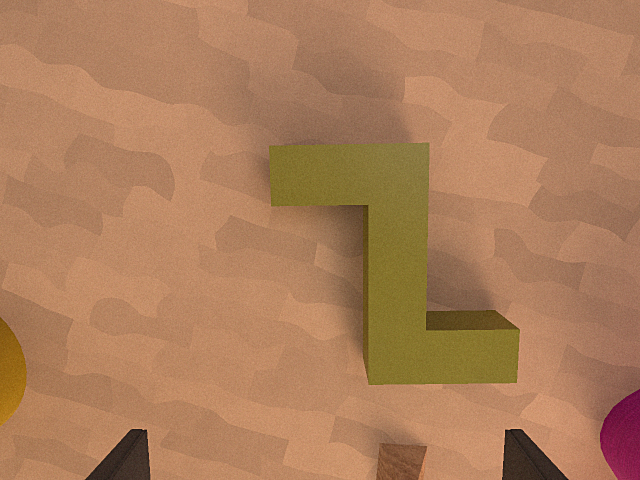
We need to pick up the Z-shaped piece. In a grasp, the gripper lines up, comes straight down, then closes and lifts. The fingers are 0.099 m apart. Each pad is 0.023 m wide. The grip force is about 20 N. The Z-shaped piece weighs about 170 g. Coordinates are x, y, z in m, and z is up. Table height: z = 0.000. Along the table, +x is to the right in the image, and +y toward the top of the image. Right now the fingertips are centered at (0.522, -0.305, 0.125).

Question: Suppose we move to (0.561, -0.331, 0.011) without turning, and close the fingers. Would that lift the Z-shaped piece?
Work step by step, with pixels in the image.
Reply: Open fingertips: (304, 369) and (483, 369)
Their height above the table: 0.011 m
Way in: a finger hits the Z-shaped piece at (498, 383).
Answer: No.
